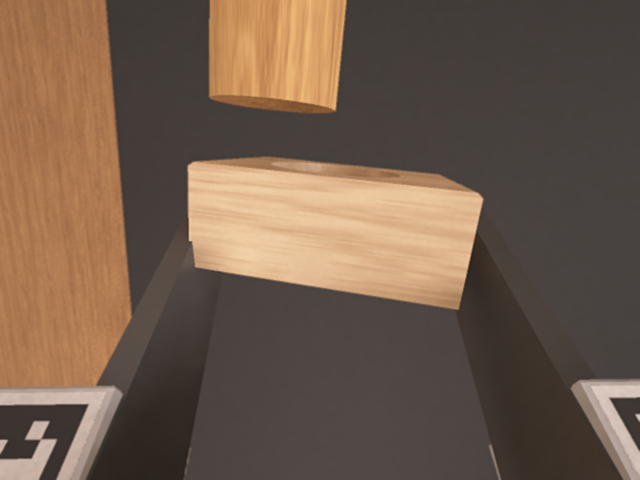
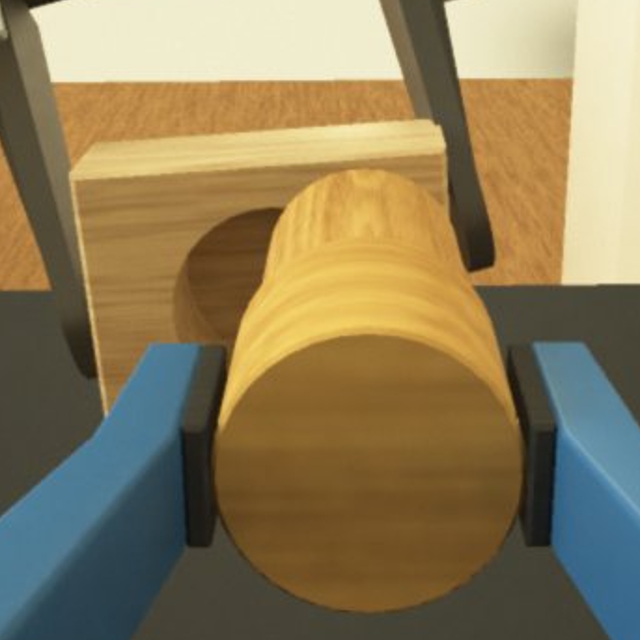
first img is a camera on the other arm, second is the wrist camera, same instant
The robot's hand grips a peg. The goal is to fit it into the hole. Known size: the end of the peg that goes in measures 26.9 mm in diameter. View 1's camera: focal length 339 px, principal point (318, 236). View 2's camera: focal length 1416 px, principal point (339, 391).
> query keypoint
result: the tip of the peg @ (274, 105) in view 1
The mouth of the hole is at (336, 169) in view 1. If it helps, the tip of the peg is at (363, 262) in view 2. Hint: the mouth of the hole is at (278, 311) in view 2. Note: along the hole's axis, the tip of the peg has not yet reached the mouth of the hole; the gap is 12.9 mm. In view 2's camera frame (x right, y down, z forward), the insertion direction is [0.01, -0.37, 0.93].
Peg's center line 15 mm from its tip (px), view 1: (278, 28)
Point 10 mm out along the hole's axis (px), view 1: (340, 127)
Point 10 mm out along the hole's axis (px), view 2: (275, 333)
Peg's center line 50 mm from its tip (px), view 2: (366, 396)
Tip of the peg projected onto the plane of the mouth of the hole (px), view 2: (363, 237)
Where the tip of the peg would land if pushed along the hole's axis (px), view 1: (270, 165)
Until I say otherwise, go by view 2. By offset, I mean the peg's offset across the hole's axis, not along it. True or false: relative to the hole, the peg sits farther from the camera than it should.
False
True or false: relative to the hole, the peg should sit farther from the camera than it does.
True
